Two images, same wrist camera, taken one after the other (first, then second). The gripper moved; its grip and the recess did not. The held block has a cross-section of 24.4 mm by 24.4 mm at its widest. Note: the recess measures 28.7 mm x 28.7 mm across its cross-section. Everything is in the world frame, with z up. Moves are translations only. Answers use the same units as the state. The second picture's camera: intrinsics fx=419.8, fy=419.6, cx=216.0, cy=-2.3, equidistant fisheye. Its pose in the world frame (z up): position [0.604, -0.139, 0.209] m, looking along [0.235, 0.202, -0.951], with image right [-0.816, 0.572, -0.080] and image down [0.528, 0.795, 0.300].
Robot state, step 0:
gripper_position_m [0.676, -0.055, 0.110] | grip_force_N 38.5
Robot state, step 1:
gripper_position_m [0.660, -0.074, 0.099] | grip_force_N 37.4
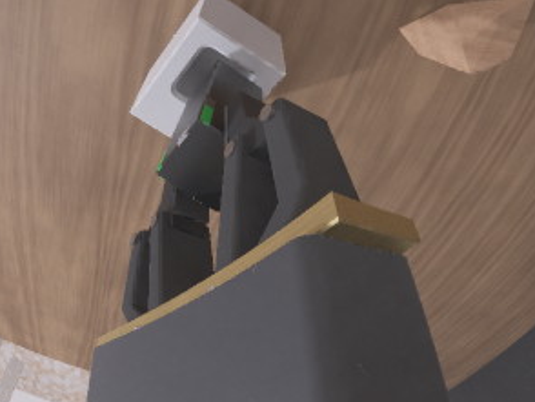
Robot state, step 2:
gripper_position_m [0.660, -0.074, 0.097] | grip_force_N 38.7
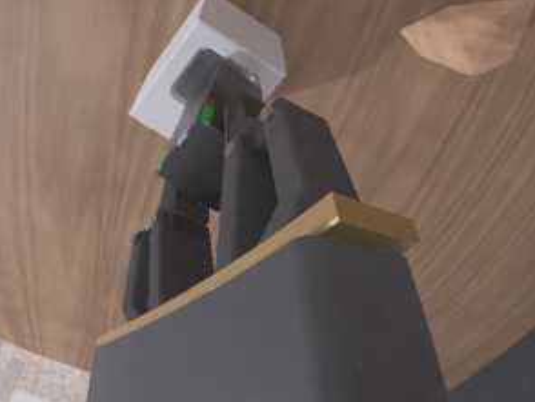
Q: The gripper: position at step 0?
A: [0.676, -0.055, 0.110]
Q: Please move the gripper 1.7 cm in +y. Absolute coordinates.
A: [0.660, -0.057, 0.097]
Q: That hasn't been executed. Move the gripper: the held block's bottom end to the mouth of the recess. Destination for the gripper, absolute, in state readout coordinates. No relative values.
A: [0.663, -0.078, 0.094]
